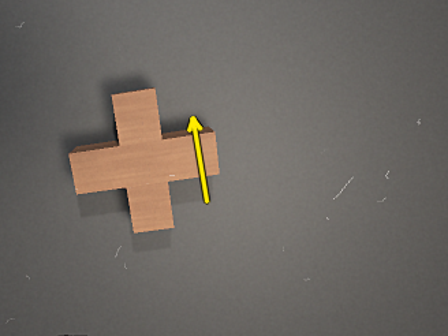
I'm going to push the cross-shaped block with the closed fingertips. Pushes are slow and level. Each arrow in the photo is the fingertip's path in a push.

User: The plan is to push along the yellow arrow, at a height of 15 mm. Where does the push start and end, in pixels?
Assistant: From (207, 201) to (193, 118)

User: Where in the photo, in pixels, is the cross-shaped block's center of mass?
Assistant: (144, 159)

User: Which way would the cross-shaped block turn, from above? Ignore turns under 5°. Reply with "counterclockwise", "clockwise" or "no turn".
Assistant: counterclockwise
